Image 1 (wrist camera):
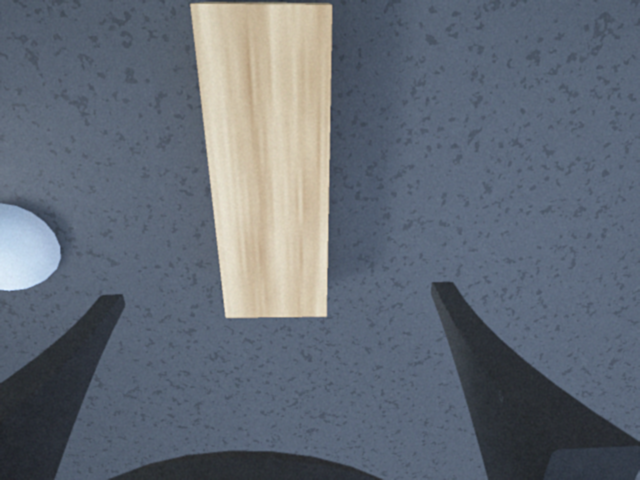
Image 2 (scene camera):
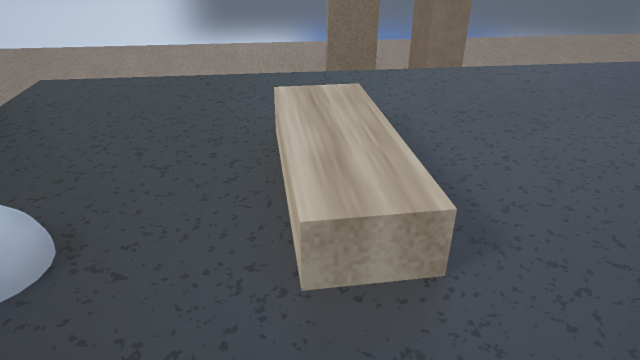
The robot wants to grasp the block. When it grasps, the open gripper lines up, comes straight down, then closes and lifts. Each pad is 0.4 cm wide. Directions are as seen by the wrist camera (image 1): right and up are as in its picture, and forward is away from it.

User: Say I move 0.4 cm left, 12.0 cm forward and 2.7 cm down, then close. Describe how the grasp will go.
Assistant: The fingers miss it, and close on air.

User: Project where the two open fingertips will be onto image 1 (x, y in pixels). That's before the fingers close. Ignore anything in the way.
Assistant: [215, 320] and [368, 314]
